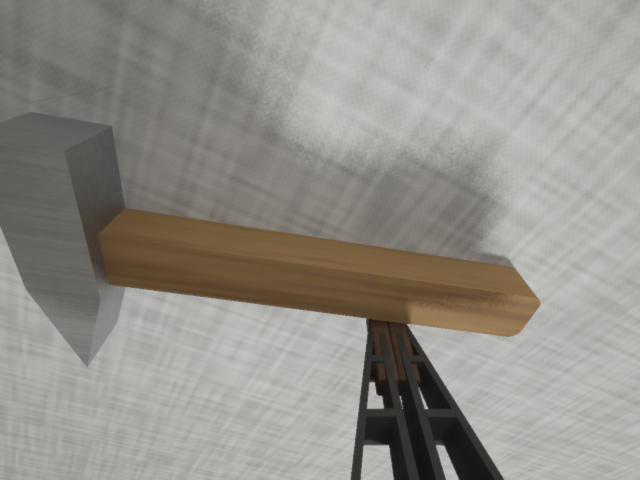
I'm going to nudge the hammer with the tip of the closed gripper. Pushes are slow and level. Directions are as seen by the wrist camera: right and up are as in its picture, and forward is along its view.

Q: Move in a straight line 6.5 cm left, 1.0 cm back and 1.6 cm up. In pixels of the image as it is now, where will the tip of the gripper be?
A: (222, 280)

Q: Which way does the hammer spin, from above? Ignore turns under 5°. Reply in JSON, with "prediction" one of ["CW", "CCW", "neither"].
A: {"prediction": "neither"}

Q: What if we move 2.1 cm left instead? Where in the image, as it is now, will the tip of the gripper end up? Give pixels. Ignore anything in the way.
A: (334, 315)

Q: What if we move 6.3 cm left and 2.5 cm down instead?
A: (233, 373)
